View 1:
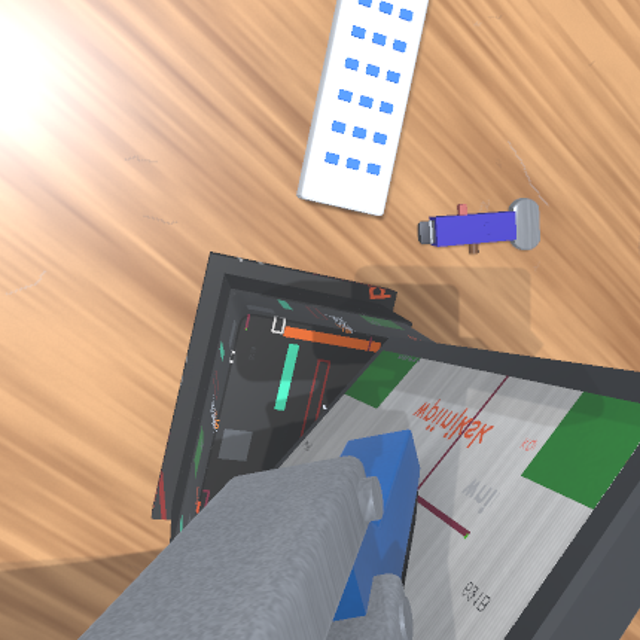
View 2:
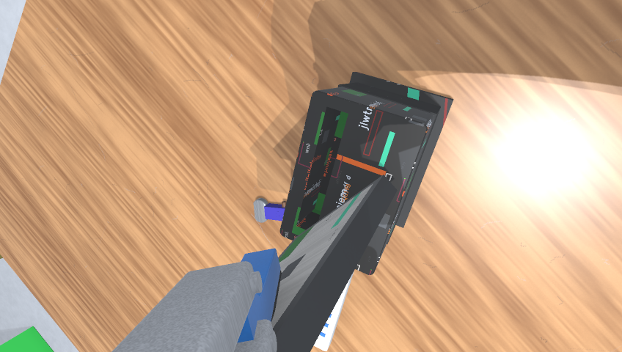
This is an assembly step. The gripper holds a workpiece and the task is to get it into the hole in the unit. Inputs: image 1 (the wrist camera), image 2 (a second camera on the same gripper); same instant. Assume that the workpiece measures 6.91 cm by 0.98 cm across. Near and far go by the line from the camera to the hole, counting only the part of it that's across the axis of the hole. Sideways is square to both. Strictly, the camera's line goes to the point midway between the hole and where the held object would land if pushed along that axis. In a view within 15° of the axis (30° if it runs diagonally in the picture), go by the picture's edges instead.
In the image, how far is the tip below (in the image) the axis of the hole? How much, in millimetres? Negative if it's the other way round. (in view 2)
19.6

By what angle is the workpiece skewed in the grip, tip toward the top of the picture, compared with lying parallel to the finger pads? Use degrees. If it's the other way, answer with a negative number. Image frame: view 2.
7

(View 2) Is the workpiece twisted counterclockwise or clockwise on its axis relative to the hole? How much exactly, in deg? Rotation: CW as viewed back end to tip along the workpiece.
clockwise, 32 degrees

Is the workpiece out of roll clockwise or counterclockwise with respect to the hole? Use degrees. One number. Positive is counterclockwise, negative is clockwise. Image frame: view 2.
-32

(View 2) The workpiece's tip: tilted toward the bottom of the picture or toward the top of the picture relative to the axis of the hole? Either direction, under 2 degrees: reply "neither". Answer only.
up

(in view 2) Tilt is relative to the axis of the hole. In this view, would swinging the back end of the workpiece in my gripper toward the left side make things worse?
Yes

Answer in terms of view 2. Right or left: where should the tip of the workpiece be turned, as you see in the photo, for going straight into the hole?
left

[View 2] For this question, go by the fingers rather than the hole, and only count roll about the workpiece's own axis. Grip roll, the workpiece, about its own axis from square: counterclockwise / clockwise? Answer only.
counterclockwise
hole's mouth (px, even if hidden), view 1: (366, 498)
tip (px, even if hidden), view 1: (316, 444)
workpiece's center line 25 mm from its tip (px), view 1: (339, 464)
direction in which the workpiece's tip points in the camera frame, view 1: [-0.43, 0.02, 0.90]
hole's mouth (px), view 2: (320, 174)
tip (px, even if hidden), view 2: (341, 215)
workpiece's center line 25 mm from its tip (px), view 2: (322, 241)
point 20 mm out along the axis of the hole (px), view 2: (305, 185)
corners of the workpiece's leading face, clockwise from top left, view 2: (298, 236), (384, 176), (394, 188), (307, 246)
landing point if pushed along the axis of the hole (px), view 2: (344, 211)
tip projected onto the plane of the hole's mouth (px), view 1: (313, 438)
